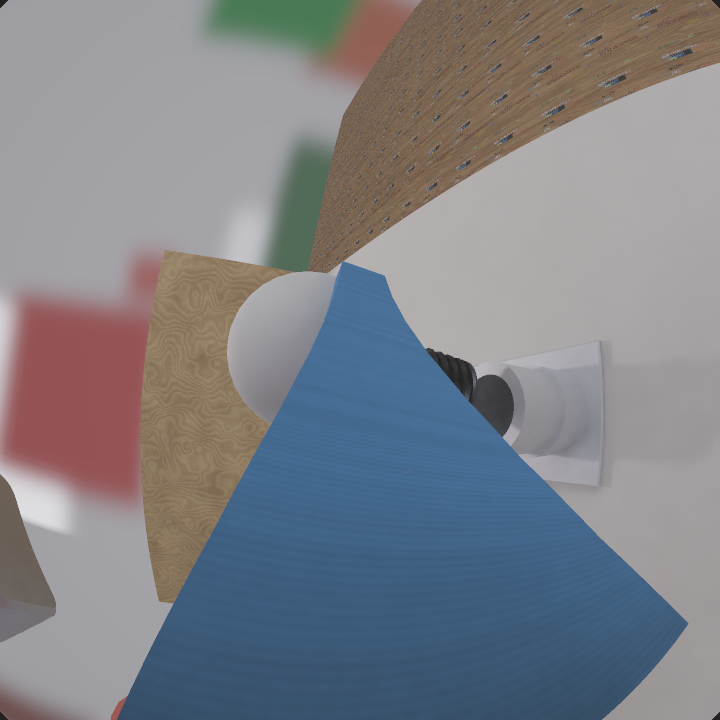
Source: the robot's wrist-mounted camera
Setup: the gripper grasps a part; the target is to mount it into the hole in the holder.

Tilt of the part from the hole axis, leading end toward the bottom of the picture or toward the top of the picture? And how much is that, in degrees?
8.1 degrees down
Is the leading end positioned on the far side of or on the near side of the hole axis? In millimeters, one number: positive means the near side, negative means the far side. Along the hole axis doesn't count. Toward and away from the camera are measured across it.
-2
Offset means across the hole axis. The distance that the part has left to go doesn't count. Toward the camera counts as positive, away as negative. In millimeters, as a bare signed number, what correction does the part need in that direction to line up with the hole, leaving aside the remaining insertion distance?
2
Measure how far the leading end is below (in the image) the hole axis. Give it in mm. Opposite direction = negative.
-5
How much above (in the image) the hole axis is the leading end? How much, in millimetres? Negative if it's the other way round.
+5
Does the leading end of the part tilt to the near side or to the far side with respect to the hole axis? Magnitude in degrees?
7.1 degrees to the near side
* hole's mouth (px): (487, 409)
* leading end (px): (457, 394)
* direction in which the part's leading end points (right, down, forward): [0.93, 0.27, 0.24]
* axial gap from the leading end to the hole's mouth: 15 mm
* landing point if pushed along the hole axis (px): (485, 396)
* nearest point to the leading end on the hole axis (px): (459, 407)
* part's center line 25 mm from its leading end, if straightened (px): (400, 387)
